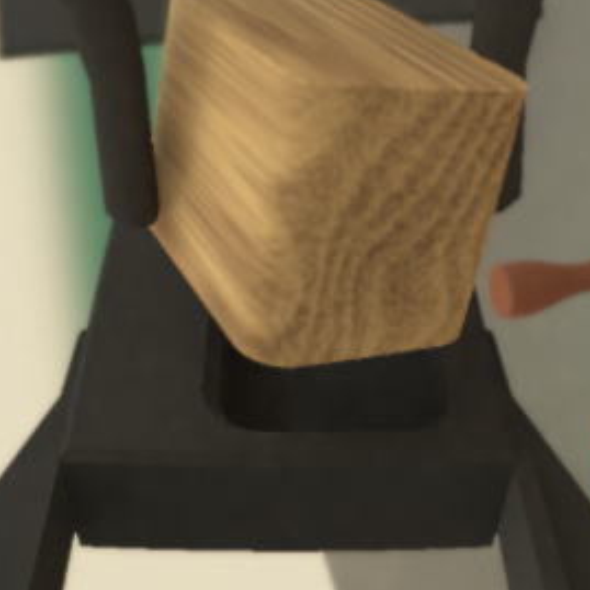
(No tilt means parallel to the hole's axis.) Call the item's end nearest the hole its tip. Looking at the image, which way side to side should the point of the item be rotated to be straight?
Right
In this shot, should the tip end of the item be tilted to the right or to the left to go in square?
It should be tilted to the right.
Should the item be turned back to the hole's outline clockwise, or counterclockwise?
clockwise
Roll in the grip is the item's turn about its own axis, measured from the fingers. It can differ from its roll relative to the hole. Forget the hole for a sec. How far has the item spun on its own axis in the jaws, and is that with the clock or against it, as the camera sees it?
26.7 degrees against the clock
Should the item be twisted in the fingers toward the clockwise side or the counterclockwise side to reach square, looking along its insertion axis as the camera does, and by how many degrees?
the clockwise side, 26.7 degrees
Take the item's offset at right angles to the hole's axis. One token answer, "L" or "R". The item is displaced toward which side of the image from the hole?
L
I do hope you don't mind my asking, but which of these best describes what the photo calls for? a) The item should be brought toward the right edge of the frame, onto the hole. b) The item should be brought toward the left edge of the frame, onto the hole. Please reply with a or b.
a
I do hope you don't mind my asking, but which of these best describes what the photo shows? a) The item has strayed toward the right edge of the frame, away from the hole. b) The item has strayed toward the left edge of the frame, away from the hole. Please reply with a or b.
b
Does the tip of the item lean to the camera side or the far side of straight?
It leans to the camera side, by 11.4°.
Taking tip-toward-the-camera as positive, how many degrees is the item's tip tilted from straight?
11.4 degrees
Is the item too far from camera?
No
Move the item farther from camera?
Yes
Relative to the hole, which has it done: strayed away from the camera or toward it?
toward
